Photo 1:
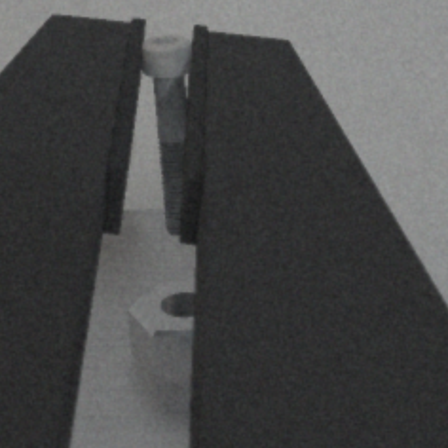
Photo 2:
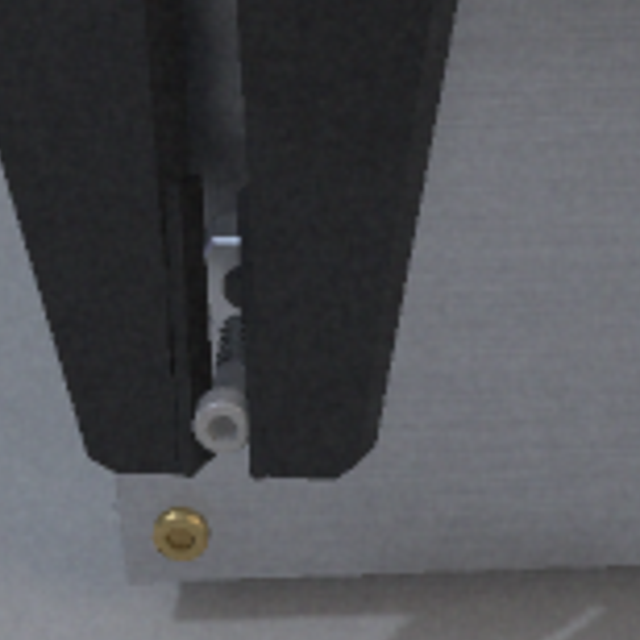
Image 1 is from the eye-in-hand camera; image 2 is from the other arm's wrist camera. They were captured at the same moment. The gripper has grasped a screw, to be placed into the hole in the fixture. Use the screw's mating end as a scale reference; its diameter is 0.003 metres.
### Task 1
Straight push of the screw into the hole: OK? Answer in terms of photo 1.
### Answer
Yes. It's lined up and straight, so guide it straight in.
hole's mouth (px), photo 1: (184, 304)
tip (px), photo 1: (181, 230)
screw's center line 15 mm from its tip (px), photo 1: (168, 71)
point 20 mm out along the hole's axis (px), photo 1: (167, 94)
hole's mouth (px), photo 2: (248, 287)
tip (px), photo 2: (239, 328)
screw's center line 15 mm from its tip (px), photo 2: (225, 412)
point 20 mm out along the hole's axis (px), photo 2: (228, 395)
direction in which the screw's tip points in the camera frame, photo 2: [-0.03, -0.55, 0.84]
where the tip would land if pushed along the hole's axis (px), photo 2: (245, 292)
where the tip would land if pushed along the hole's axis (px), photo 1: (187, 302)

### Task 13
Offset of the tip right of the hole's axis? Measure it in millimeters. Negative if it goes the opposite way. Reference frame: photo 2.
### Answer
-0.1

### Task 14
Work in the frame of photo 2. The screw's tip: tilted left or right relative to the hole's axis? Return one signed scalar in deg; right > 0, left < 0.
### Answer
0
